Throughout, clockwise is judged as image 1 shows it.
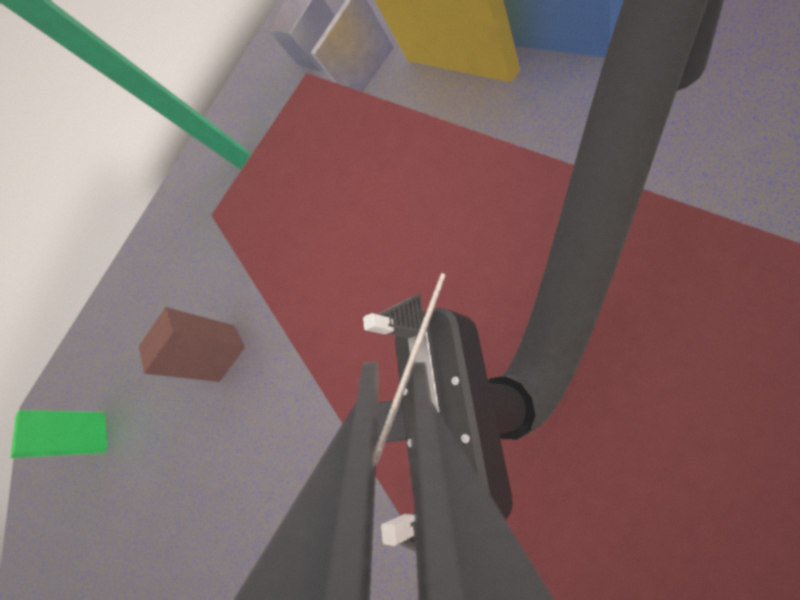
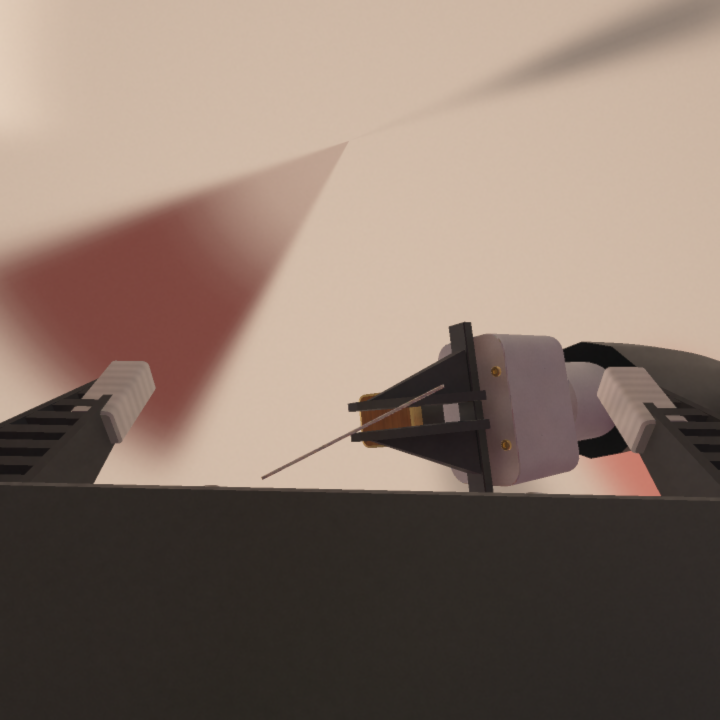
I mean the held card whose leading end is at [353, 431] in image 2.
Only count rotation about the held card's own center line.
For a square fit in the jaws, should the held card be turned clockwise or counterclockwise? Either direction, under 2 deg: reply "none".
counterclockwise
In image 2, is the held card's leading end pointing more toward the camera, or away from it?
toward
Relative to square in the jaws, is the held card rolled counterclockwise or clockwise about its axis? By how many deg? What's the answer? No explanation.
clockwise, 21 deg
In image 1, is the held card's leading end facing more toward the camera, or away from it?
away
